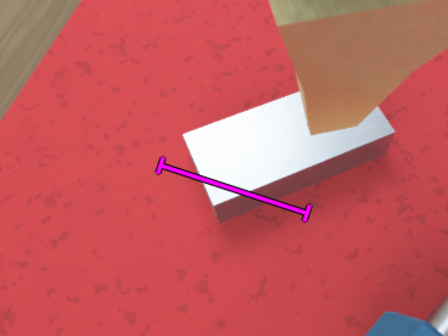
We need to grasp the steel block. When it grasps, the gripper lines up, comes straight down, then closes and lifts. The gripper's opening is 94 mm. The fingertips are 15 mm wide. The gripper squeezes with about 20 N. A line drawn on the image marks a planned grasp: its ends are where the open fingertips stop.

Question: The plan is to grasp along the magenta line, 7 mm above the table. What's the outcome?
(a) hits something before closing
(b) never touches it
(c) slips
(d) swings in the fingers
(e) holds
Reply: c
